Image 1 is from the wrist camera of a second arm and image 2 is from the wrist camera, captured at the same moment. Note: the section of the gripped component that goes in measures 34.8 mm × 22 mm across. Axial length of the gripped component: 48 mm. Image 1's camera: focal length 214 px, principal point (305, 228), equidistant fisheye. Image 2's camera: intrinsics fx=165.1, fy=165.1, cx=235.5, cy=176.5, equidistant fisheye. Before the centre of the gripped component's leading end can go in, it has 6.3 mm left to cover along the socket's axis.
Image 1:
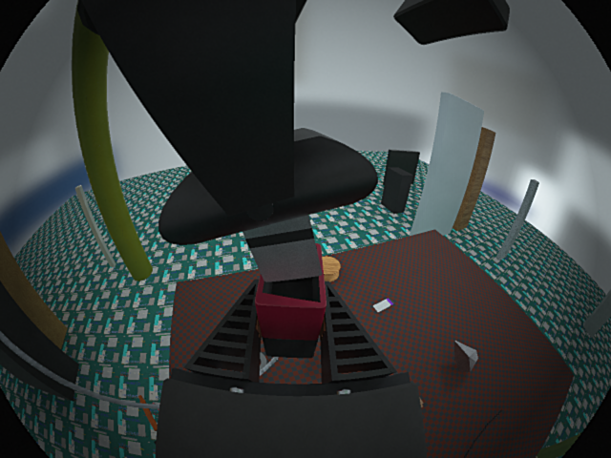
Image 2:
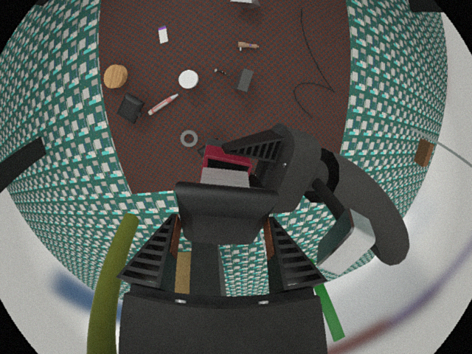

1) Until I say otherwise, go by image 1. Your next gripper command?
Swing the gripped component's rear end 15° right, pivoting on its leading end. Roll it 7° clockwise, as seen from its rear end. Move the gripped component 1.1 mm right and 2.0 mm to the near side. Then slide it straight in.

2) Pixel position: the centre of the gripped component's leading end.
(290, 255)

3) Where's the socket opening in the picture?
(292, 269)

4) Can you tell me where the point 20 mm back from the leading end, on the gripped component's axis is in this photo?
(277, 215)

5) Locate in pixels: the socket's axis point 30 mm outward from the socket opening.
(294, 209)

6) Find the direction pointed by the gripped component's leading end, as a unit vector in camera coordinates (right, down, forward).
[0.21, 0.83, 0.52]

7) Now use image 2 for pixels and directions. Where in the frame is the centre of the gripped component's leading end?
(223, 179)

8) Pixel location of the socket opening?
(225, 174)

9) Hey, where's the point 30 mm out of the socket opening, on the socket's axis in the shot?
(229, 195)

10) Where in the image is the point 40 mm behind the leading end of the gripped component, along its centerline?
(222, 221)

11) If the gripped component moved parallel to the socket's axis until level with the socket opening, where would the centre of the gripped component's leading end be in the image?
(223, 175)

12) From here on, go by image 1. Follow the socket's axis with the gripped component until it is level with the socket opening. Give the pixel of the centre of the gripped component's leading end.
(290, 266)
